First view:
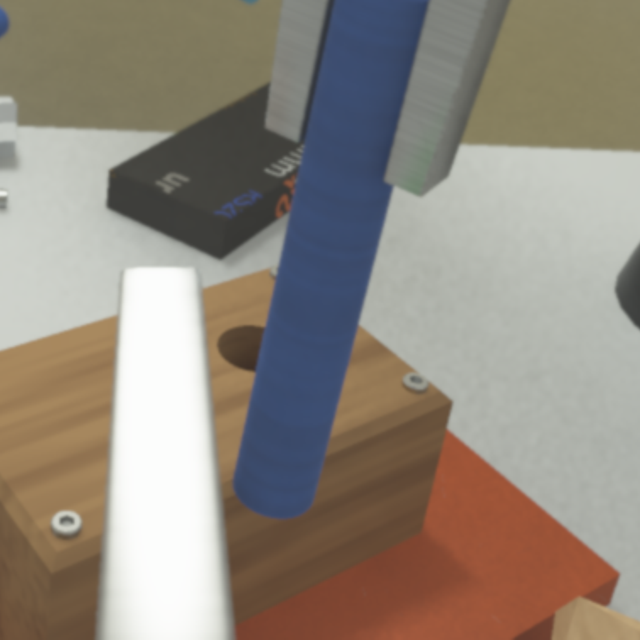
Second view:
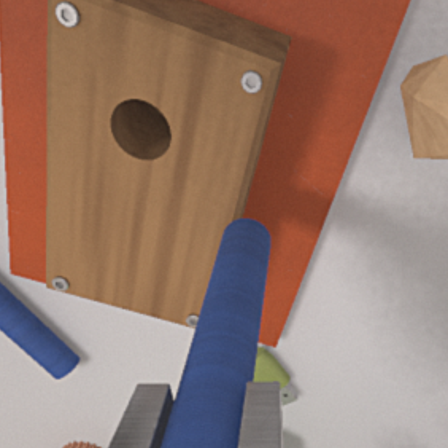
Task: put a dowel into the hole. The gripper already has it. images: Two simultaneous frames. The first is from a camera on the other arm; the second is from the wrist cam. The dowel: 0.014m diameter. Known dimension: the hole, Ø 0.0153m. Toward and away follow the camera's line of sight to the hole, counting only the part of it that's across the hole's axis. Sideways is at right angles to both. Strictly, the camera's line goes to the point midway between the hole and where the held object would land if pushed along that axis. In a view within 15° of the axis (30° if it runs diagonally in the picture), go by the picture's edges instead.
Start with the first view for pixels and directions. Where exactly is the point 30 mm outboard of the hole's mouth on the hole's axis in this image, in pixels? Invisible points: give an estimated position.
(275, 217)

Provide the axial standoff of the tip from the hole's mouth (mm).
0.5 mm

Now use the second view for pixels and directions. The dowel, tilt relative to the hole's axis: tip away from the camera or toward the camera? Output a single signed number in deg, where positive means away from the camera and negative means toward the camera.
2.4

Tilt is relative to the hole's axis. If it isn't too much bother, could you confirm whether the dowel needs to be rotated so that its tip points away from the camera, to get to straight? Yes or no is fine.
No

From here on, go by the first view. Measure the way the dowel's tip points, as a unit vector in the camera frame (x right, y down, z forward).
[-0.15, 0.88, 0.45]

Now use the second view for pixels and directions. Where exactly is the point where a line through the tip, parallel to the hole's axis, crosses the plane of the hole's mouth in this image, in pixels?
(247, 239)

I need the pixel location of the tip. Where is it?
(246, 240)

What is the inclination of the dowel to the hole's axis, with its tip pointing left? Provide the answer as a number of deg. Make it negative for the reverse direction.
1.5

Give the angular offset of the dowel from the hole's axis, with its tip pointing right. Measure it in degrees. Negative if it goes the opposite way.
-1.5

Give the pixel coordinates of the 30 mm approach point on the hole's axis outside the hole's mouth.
(96, 178)

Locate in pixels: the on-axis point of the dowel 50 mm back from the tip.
(223, 354)

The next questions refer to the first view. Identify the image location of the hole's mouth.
(255, 348)

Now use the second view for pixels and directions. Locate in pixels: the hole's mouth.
(141, 130)

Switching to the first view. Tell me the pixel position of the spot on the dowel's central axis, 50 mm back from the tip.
(332, 237)

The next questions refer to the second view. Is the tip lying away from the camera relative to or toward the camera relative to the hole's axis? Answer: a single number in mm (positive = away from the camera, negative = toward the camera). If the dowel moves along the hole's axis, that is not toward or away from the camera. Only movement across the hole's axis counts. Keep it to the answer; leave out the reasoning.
12.6

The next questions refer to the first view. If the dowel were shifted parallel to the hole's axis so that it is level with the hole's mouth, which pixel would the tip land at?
(273, 490)

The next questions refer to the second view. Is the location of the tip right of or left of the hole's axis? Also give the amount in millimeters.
Right, 37.0 mm

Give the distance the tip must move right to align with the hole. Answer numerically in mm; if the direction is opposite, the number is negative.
-37.0

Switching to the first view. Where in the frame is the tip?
(273, 487)
